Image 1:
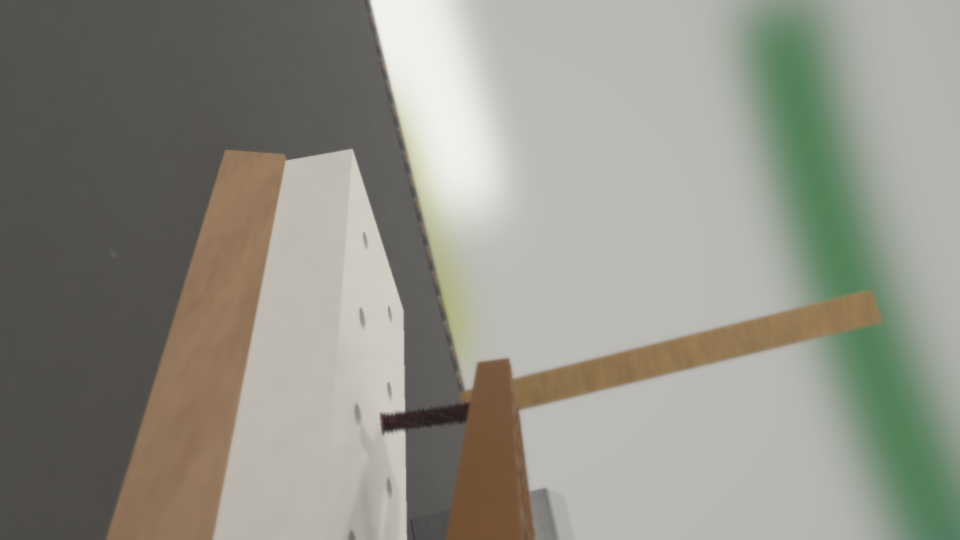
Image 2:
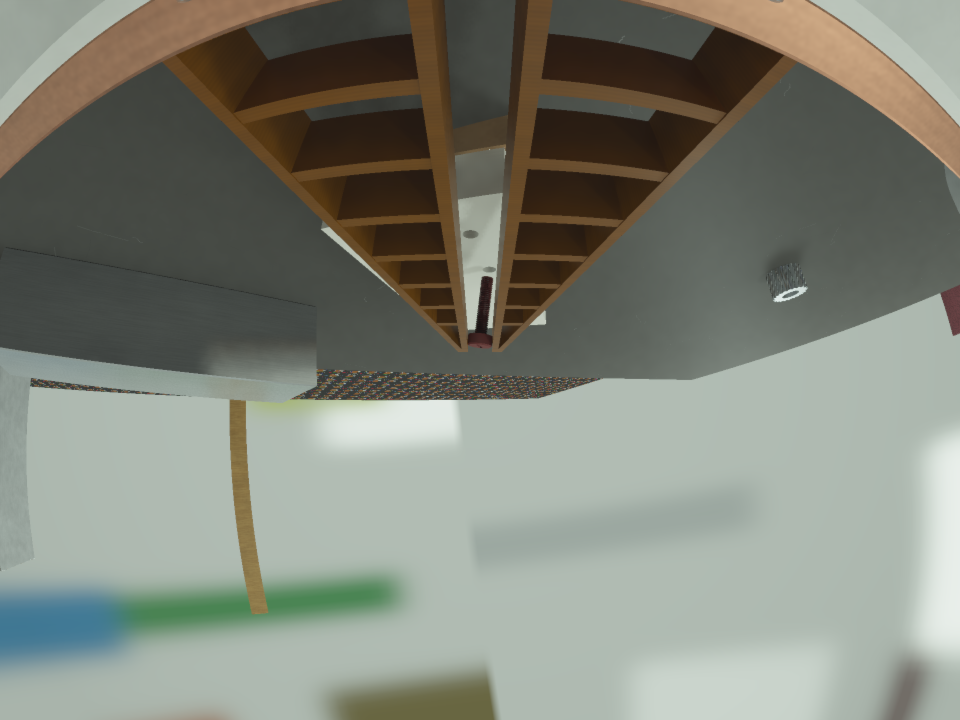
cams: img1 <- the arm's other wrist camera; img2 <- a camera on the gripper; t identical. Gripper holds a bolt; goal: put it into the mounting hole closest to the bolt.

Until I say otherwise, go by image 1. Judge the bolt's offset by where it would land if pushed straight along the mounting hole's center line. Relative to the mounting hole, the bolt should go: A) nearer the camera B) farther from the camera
B
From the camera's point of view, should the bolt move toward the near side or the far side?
Toward the far side.
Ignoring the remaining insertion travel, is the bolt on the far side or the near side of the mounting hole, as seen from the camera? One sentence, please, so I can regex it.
It is on the near side.
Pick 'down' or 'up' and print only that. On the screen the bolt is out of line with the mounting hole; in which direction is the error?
down
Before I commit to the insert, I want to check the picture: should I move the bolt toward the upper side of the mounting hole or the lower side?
Move it toward the upper side in the picture.
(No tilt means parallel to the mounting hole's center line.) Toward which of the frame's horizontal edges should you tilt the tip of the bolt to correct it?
Toward the bottom edge
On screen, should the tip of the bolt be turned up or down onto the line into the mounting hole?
down
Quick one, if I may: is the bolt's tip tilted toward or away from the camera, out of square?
Toward
